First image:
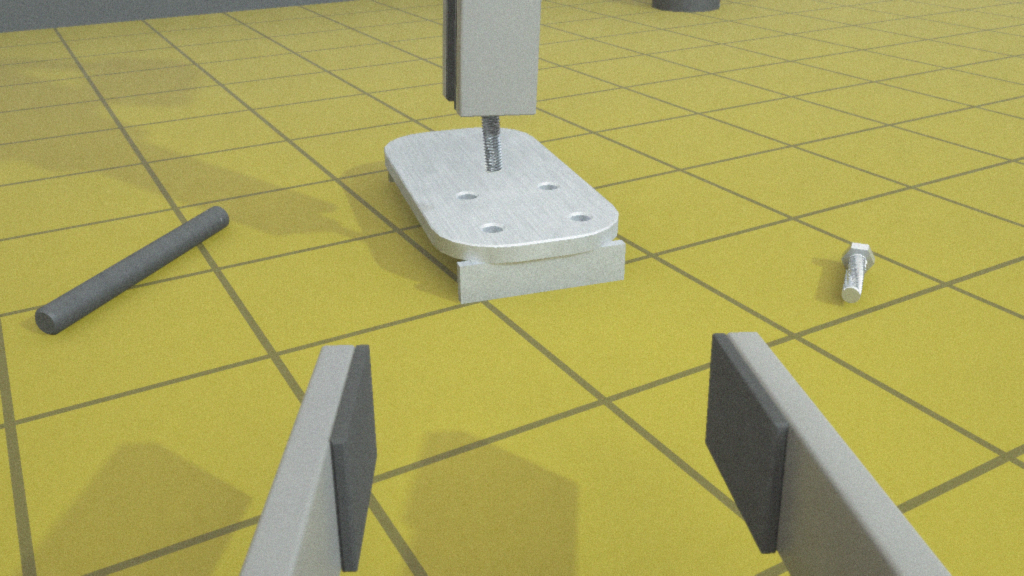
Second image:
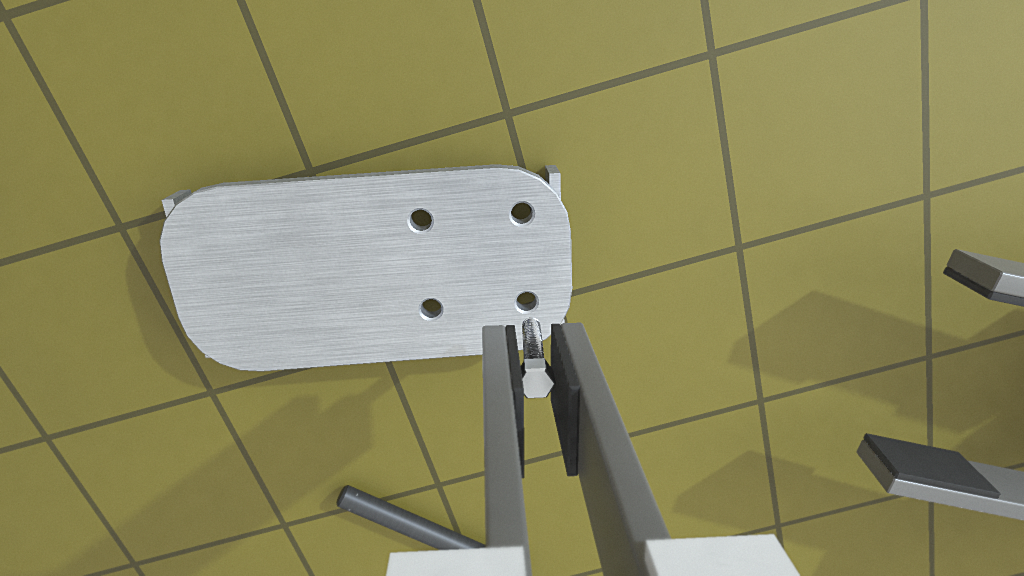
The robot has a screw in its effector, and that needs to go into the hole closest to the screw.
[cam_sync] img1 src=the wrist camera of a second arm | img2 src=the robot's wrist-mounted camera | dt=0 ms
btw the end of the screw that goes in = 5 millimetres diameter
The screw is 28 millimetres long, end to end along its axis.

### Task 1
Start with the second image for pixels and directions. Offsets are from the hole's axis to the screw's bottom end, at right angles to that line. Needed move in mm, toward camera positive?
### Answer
-1 mm

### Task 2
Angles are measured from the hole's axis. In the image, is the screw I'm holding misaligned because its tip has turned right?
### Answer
Yes

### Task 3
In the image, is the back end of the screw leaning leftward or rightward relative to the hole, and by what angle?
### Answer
Leftward, 3°

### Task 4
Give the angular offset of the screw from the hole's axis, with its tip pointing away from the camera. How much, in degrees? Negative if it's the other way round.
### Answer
-2

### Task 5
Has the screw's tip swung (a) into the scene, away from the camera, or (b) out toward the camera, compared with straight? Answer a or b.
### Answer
b

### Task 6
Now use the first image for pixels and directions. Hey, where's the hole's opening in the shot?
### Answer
[492, 227]

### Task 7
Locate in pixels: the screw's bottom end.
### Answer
[493, 170]

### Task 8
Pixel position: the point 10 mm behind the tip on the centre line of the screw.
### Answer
[491, 134]

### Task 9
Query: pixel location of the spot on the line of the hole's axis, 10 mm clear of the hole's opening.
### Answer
[491, 194]

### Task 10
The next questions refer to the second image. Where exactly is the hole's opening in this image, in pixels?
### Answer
[526, 302]

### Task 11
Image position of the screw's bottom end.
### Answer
[531, 325]

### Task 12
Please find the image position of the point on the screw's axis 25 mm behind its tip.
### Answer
[535, 377]

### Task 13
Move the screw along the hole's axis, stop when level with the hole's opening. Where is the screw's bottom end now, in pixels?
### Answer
[526, 300]

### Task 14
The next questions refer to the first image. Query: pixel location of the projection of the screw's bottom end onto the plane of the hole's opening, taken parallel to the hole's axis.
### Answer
[494, 227]
